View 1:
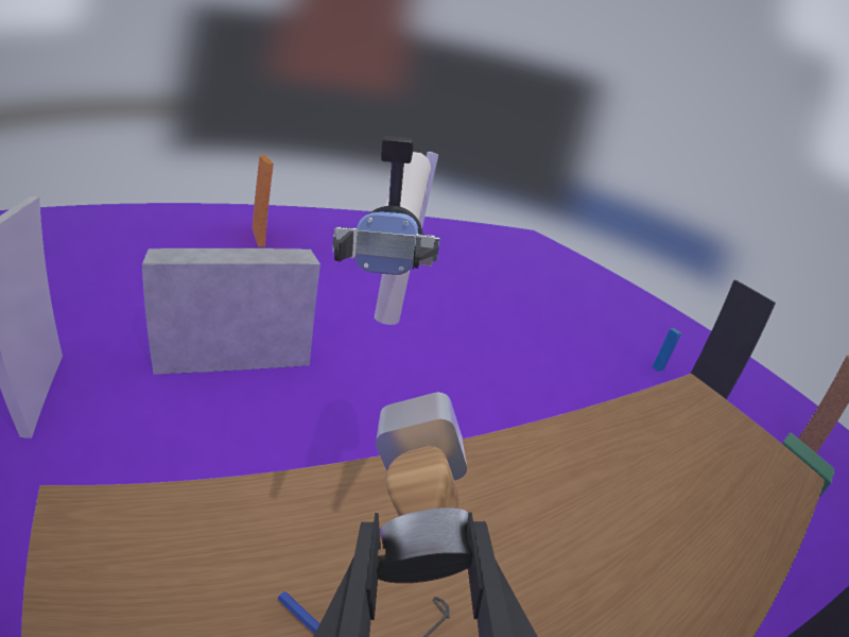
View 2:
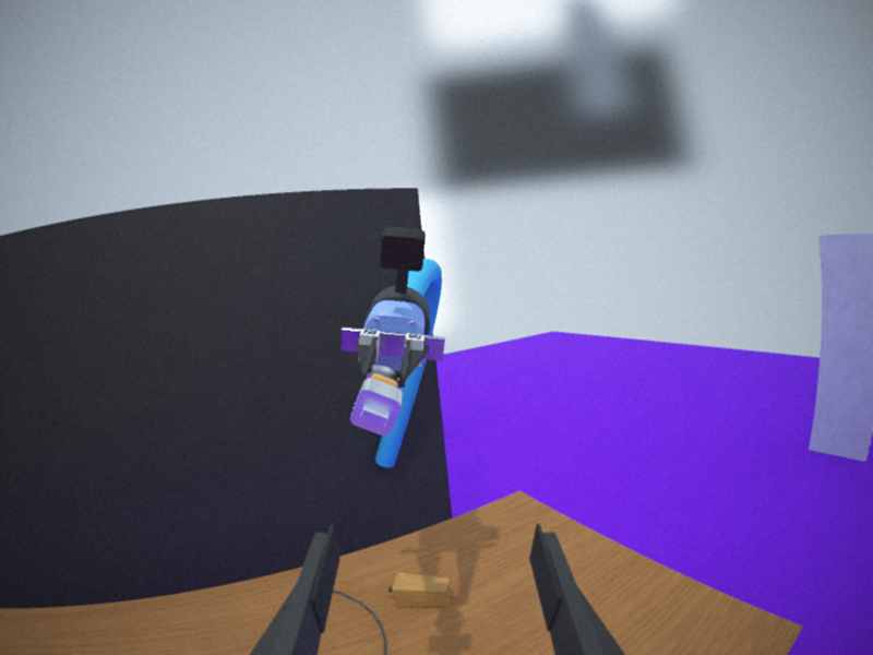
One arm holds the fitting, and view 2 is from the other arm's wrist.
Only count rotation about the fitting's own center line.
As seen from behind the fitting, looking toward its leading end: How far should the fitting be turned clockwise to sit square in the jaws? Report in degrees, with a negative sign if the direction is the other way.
17
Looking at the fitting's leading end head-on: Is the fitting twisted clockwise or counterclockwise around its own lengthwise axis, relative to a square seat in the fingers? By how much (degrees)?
Clockwise, 17 degrees
